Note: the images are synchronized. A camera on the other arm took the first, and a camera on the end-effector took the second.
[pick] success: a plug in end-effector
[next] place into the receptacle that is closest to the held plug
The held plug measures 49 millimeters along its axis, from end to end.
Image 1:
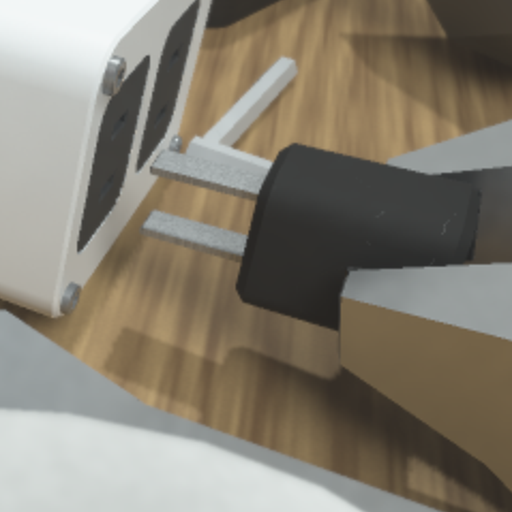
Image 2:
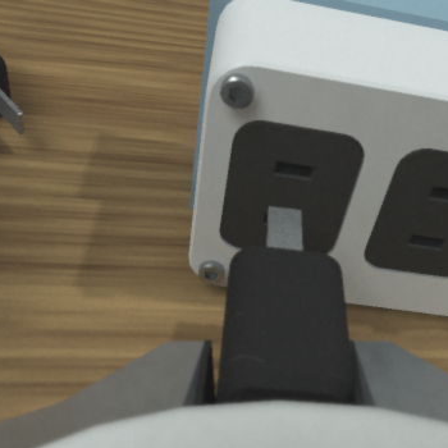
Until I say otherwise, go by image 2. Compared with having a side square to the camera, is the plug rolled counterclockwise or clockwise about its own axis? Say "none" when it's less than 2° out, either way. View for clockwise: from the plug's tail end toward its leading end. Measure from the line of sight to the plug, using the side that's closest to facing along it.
Clockwise
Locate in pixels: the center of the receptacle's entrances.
(288, 197)
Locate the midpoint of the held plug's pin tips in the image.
(279, 236)
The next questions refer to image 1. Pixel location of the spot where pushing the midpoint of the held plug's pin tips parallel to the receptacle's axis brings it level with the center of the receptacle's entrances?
(107, 178)
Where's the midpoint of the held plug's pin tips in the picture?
(150, 191)
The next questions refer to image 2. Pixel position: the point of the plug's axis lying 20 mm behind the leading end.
(279, 303)
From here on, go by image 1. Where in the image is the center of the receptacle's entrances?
(113, 156)
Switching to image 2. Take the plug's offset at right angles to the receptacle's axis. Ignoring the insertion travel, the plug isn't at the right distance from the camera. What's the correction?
Bring it closer to the camera.
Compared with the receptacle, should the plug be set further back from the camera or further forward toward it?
Further forward
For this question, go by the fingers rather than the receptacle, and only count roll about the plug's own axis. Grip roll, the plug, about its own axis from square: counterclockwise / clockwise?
Clockwise
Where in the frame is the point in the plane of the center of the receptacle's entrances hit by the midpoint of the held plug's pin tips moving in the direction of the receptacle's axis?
(279, 212)
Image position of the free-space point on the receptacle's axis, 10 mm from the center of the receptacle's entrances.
(288, 227)
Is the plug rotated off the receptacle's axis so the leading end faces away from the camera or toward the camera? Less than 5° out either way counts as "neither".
neither
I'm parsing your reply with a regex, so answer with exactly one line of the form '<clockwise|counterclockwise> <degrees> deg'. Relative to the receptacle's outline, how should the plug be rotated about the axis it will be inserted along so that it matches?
clockwise 2.7 deg
